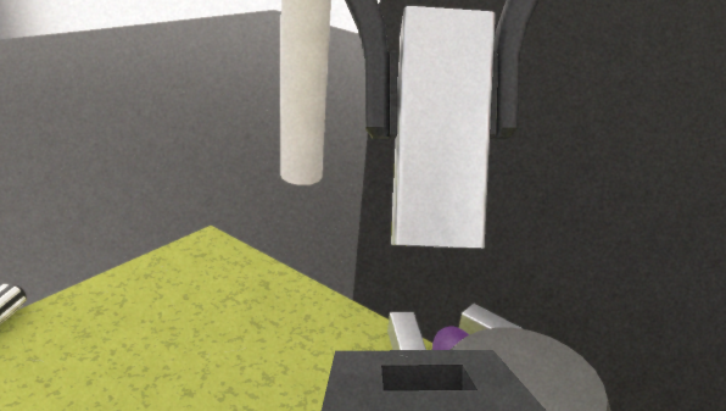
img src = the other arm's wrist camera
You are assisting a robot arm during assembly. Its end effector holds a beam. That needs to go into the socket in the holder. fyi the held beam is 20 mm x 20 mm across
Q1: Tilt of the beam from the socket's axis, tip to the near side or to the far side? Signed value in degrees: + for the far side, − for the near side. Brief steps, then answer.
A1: Tip at (434, 246)
50 mm back along its center line: (444, 30)
If it were straight, that would be at (438, 25)
The difference has a component of 5.0 px to the far side
At about 1.35 px/mm, that's 5.0 / 1.35 = 3.7 mm
Its back end leans asin(3.7 / 50) = 4° that way, so its tip points to the near side
Answer: -4

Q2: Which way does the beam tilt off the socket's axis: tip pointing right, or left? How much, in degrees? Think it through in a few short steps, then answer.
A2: Tip at (434, 246)
50 mm back along its center line: (444, 30)
If it were straight, that would be at (438, 25)
The difference has a component of 6.4 px right
At about 4.37 px/mm, that's 6.4 / 4.37 = 1.5 mm
Its back end leans asin(1.5 / 50) = 2° that way, so its tip points left
Answer: 2° left

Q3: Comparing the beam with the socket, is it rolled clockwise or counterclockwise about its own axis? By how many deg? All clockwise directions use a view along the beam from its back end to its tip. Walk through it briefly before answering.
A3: Across its tip, its midline runs from (392, 244) to (477, 248)
Matched to the socket, that would run from (392, 244) to (477, 248)
So it's rolled about 0°
Answer: 0°

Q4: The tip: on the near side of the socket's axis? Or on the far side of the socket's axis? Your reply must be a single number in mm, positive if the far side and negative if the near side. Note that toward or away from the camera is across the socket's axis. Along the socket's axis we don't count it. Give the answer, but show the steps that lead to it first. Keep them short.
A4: Tip at (434, 246), socket at (426, 376)
Gap along the axis ≈ 31.6 mm
Pushed straight in, it lands at (432, 377)
Its miss has a component of 0.8 px to the near side
Scale that way ≈ 1.2 px/mm
Offset = 0.8 / 1.2 = 0.7 mm
Answer: -0.7

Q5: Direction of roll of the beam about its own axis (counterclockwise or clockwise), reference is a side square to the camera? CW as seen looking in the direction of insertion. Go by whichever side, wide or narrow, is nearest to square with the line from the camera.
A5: Counterclockwise
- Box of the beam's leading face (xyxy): [390, 244, 485, 248]
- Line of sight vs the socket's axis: 74°
